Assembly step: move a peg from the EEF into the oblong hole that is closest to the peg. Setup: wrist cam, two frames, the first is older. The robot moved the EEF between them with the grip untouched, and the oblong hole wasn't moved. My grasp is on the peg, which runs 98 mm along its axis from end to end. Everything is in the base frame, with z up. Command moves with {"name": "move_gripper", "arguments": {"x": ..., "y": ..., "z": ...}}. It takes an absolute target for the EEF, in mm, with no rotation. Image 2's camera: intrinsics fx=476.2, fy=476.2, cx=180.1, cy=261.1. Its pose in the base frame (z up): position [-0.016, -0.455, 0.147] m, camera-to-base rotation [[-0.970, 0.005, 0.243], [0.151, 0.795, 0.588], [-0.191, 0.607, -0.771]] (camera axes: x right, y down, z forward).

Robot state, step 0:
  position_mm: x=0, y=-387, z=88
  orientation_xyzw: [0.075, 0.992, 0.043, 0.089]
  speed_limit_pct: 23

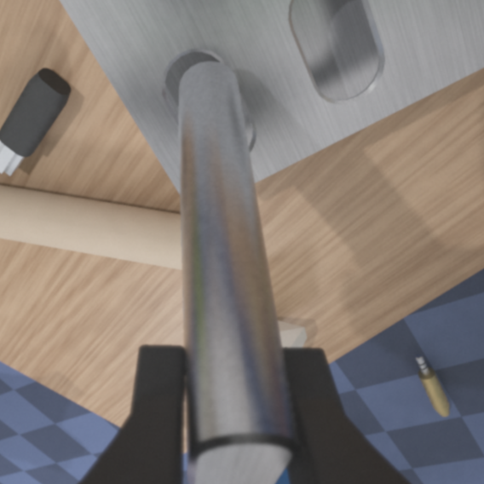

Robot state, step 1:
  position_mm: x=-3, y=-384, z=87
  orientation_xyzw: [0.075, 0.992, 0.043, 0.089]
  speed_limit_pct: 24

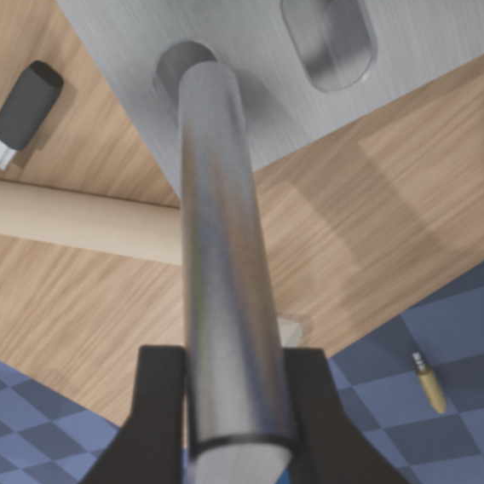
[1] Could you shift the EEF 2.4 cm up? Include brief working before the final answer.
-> Now at x=-3, y=-384, z=87
Move by x=0, y=0, z=24
x: -3 + 0 = -3
y: -384 + 0 = -384
z: 87 + 24 = 111
Final answer: {"name": "move_gripper", "arguments": {"x": -3, "y": -384, "z": 111}}

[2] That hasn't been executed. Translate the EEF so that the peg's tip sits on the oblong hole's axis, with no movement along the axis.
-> {"name": "move_gripper", "arguments": {"x": -2, "y": -385, "z": 87}}
